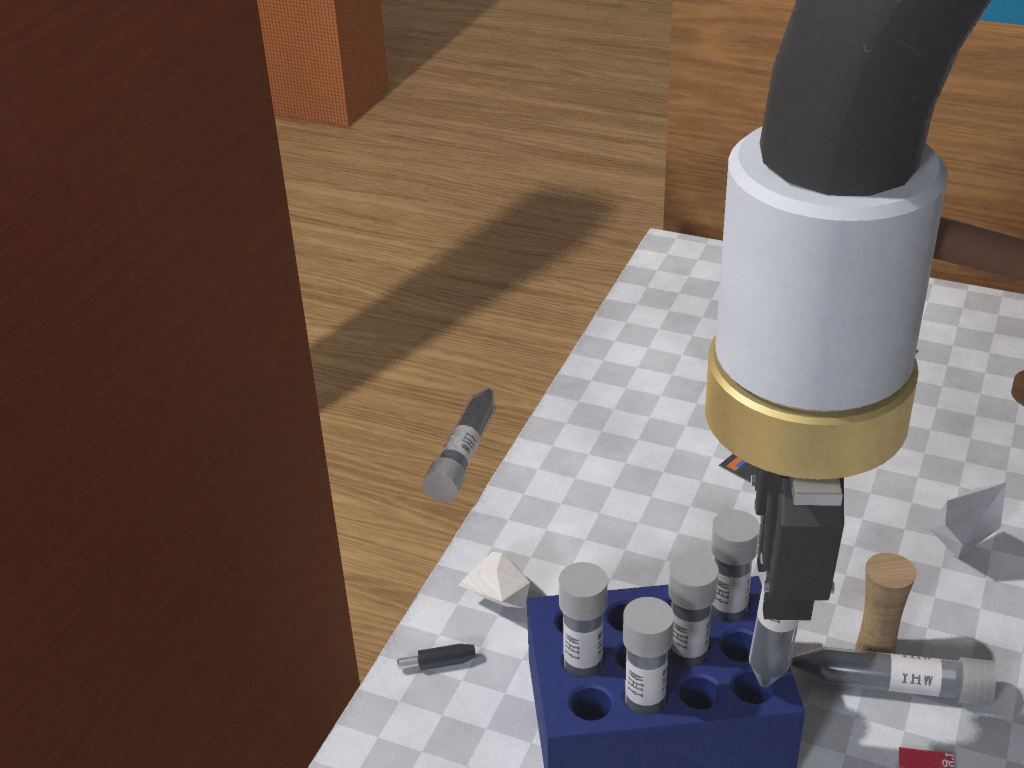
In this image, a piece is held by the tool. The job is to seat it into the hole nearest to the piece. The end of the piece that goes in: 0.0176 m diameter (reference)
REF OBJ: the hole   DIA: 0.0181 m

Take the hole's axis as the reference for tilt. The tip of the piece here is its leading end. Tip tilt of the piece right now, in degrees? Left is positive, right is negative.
+3°
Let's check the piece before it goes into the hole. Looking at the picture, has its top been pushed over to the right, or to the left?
Right
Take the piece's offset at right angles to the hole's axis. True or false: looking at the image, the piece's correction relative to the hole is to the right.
False
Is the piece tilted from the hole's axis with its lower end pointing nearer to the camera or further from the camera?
further
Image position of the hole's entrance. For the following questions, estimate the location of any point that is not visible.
(753,685)
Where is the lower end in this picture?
(764,683)
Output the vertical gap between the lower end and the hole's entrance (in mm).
1 mm
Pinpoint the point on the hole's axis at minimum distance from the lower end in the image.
(753,683)
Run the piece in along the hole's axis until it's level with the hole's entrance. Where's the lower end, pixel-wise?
(764,685)
